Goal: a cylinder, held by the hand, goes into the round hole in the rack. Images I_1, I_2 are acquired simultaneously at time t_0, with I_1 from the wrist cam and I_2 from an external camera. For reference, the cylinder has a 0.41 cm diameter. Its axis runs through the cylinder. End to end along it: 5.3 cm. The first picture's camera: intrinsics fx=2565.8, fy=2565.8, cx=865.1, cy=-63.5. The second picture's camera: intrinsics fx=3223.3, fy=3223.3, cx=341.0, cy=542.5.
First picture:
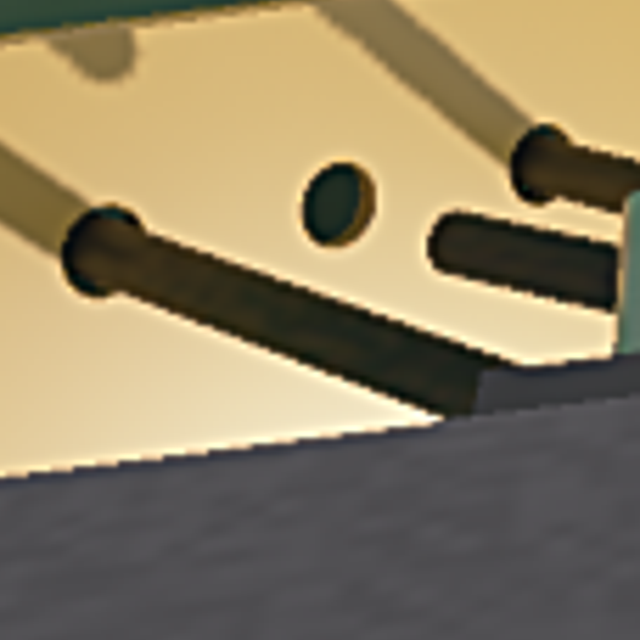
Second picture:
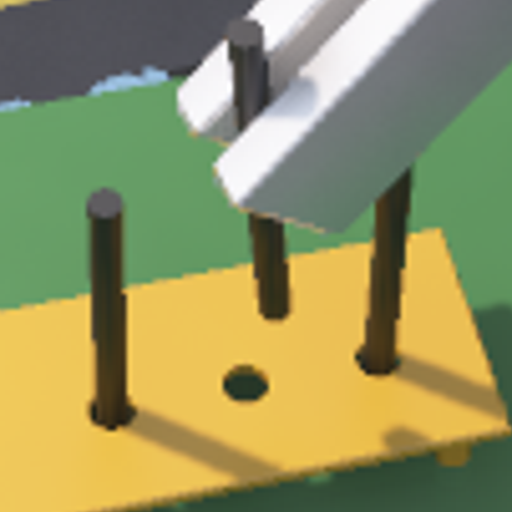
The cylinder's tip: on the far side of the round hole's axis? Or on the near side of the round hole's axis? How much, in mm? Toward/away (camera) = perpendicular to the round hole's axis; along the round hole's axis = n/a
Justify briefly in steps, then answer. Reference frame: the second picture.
The second picture: tip at [275, 308], round hole at [246, 383]
The first picture: tip at [452, 242], round hole at [339, 205]
Let g be the gap along the axis, d the offset away from the second picture's camera, and s the offset to the right in the second picture
s ≈ 3.2 mm
In the second picture it looks 9.3 mm out along the axis: 0.57 g + 0.82 d - 0.01 s = 9.3
In the first picture it looks 0.1 mm across the axis (down is positive): 0.99 d + 0.14 s = 0.1
Solving: g = 16.9 mm, d = -0.4 mm
Answer: near side, 0.4 mm
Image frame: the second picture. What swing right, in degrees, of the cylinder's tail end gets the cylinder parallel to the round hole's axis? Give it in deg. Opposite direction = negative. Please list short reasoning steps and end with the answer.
Tip at [275, 308]
50 mm back along its center line: [247, 51]
If it were straight, that would be at [286, 36]
The difference has a component of 39.0 px left
At about 9.24 px/mm, that's 39.0 / 9.24 = 4.2 mm
Its tail end leans asin(4.2 / 50) = 5° that way, so its tip points right
Answer: 5
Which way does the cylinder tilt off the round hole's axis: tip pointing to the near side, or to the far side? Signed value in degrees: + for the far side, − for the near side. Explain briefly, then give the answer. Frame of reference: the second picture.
Tip at [275, 308]
50 mm back along its center line: [247, 51]
If it were straight, that would be at [286, 36]
The difference has a component of 14.7 px to the near side
At about 7.09 px/mm, that's 14.7 / 7.09 = 2.1 mm
Its tail end leans asin(2.1 / 50) = 2° that way, so its tip points to the far side
Answer: 2
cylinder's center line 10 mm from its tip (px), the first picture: [564, 267]
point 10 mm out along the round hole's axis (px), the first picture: [427, 232]
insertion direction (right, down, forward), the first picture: [-0.71, -0.10, 0.69]
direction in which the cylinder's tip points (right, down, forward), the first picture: [-0.77, -0.08, 0.63]
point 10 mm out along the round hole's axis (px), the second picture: [247, 337]
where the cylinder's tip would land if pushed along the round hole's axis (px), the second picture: [272, 386]
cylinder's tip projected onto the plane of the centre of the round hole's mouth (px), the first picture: [300, 195]
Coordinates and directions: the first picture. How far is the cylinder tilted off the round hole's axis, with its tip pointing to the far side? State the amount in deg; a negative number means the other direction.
-4
